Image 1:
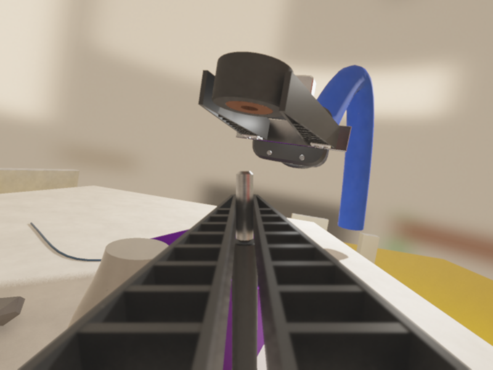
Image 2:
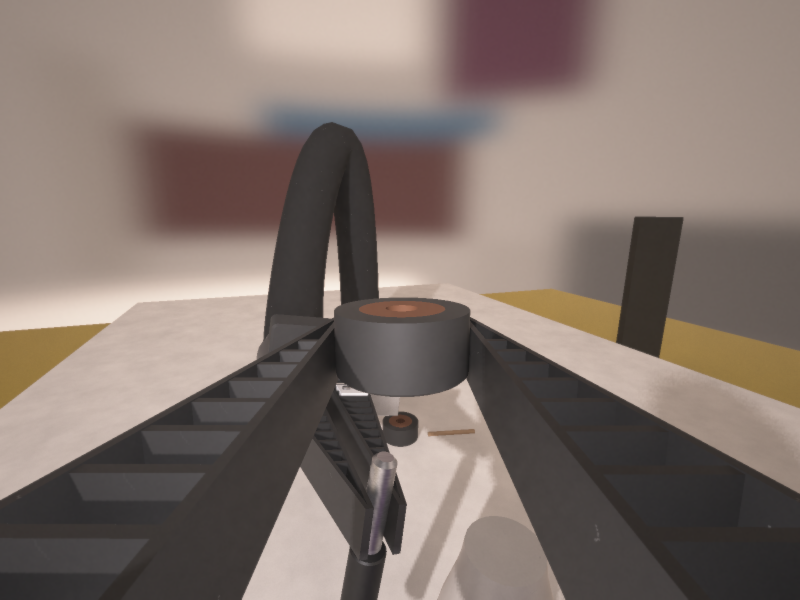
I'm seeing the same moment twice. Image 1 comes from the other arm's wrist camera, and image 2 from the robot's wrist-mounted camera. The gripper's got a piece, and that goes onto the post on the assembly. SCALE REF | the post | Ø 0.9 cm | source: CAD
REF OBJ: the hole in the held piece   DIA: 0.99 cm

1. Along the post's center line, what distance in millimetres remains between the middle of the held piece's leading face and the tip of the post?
34 mm
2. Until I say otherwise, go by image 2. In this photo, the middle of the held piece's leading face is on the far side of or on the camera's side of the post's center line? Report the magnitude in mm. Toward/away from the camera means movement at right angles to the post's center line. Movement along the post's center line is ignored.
6 mm to the camera's side
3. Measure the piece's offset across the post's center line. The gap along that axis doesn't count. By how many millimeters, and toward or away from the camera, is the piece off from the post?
6 mm toward the camera.
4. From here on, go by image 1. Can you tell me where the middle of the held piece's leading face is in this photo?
(249, 108)
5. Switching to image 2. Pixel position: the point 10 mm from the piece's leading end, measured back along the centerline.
(402, 339)
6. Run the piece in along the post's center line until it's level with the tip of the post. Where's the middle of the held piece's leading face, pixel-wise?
(383, 467)
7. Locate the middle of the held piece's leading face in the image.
(402, 370)
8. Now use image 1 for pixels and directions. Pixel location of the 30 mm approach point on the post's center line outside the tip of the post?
(244, 113)
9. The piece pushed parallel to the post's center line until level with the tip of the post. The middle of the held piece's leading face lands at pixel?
(249, 171)
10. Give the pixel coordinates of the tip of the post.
(244, 171)
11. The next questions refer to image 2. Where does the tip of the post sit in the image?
(385, 456)
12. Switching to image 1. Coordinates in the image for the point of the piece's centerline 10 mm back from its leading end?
(252, 89)
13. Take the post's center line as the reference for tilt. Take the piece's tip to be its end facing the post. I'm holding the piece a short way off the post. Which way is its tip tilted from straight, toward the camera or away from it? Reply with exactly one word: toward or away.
away
